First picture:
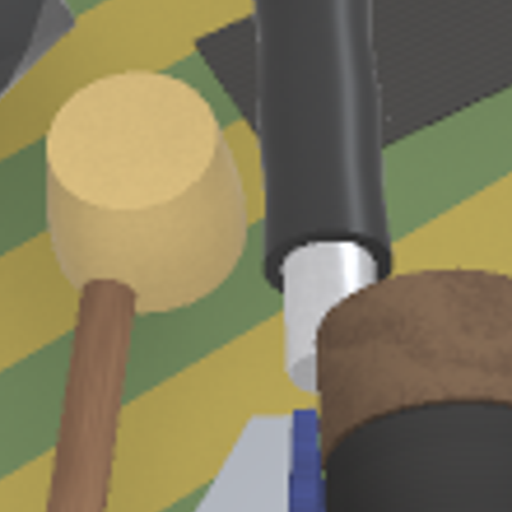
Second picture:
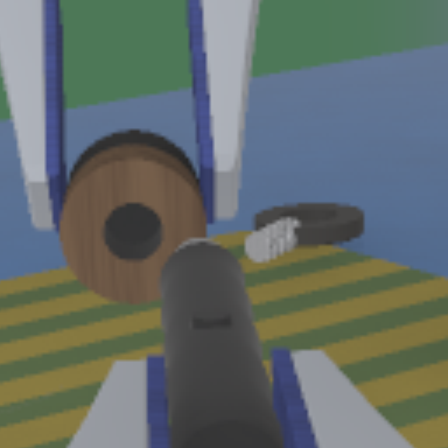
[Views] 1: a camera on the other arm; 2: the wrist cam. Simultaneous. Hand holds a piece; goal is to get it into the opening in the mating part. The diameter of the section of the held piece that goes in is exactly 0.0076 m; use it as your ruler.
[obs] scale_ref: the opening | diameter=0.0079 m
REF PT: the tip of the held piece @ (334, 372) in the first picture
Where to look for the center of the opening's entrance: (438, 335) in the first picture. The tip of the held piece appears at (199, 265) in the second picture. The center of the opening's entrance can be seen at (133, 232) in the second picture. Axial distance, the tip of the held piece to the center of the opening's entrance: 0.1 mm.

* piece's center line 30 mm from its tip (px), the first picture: (316, 74)
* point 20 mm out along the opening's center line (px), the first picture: (420, 129)
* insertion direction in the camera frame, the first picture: [0.04, 0.83, -0.55]
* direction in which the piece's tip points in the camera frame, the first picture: [0.04, 0.83, -0.55]
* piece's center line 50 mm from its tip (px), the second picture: (216, 378)
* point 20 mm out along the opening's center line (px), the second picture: (133, 268)
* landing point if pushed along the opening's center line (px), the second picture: (199, 264)
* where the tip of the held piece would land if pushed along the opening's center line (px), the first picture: (334, 374)
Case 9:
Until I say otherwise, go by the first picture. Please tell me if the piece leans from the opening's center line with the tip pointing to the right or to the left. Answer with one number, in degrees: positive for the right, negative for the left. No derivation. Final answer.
0
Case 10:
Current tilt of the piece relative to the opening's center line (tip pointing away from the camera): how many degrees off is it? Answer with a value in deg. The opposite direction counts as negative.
0
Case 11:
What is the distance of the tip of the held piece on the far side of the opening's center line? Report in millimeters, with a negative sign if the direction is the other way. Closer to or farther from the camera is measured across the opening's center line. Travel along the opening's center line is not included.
4.9
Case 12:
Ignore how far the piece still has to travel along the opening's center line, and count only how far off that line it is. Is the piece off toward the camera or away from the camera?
away from the camera
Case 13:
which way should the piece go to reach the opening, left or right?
right
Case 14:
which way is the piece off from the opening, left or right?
left
